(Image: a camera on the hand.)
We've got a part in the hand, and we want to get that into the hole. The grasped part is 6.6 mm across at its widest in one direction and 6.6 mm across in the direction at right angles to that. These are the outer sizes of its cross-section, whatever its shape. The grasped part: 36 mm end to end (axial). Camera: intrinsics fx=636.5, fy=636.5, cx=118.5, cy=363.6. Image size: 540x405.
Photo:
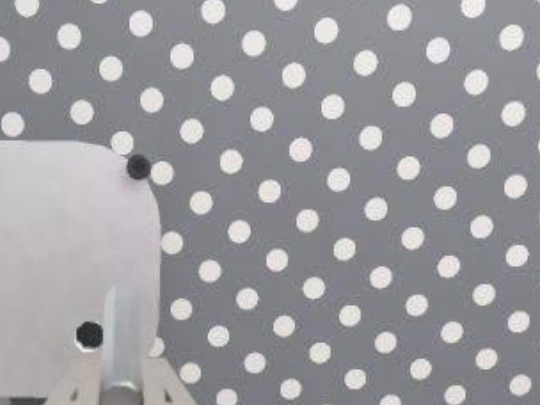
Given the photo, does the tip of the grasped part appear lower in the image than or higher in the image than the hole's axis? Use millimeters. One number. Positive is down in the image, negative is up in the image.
-11.8

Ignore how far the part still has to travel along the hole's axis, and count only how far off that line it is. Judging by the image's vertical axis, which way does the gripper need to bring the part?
Down

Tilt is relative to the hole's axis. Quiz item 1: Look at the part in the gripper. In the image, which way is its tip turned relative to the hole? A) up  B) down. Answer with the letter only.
A

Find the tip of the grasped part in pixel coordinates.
(122, 299)

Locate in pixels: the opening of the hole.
(90, 336)

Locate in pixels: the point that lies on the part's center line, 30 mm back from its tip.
(121, 380)

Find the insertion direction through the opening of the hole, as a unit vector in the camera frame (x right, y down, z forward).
[0.01, -0.22, 0.98]

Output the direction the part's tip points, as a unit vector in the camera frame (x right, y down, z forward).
[0.01, -0.52, 0.85]

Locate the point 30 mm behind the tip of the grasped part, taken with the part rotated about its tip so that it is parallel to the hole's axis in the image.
(121, 322)

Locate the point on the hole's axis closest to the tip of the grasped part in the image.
(84, 356)

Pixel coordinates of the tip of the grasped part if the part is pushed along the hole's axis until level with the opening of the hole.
(122, 287)
